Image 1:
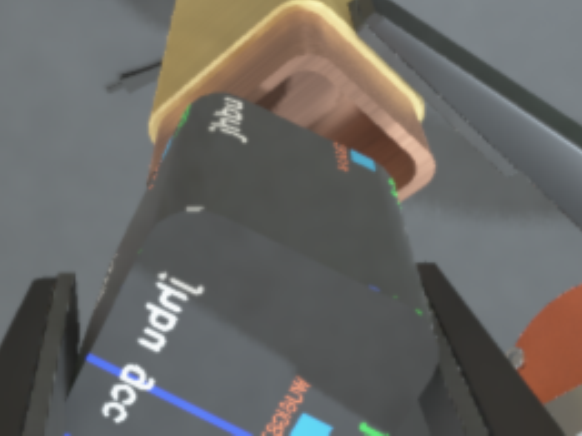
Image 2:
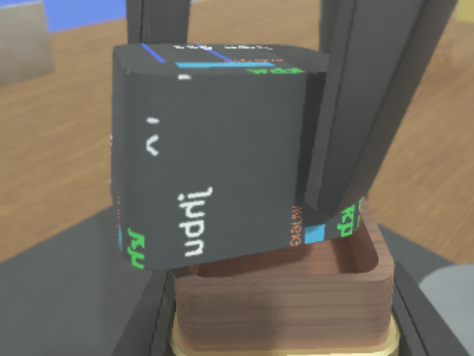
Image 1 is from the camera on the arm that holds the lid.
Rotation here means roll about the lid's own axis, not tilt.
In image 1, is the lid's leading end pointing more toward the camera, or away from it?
away

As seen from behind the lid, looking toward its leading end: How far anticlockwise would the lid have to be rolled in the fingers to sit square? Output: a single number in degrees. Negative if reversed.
+25.8
